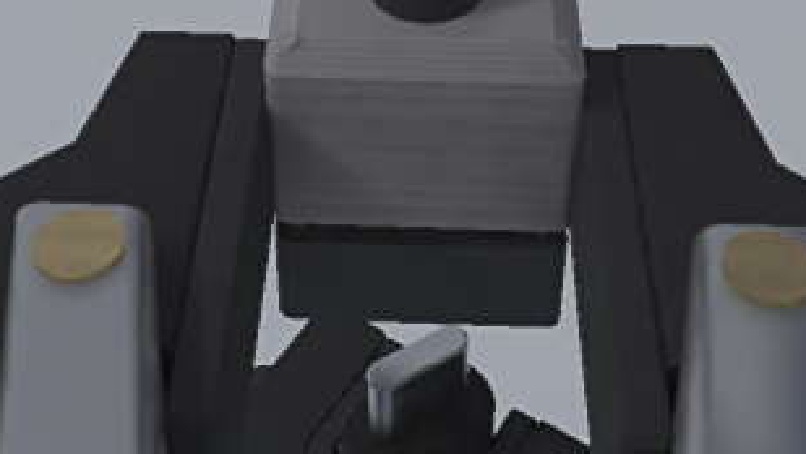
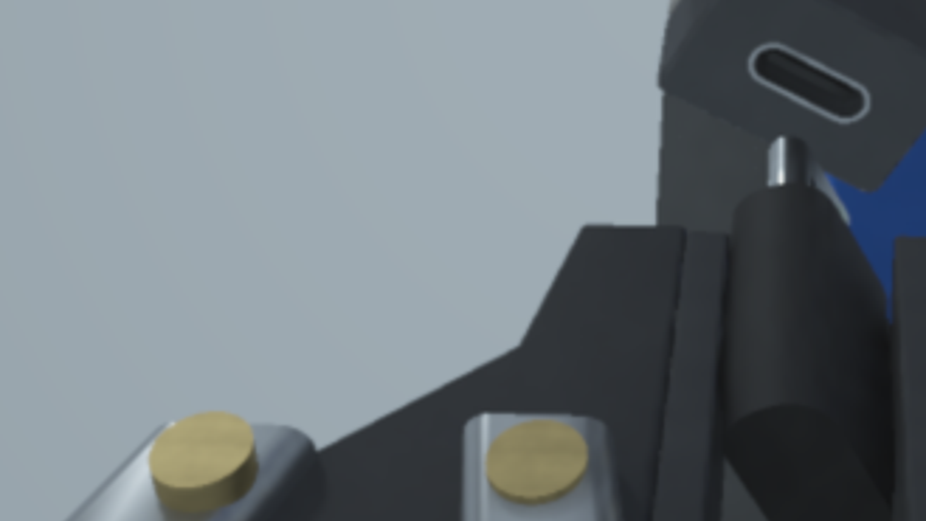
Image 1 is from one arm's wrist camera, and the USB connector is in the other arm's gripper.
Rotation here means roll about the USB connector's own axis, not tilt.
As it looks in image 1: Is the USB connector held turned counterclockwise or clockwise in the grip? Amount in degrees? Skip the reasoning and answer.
25.7 degrees clockwise
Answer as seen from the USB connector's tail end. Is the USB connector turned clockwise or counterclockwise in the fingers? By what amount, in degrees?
25.7 degrees counterclockwise
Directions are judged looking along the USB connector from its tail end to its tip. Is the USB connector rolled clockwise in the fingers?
no
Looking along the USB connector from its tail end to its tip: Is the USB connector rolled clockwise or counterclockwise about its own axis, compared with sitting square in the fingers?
counterclockwise
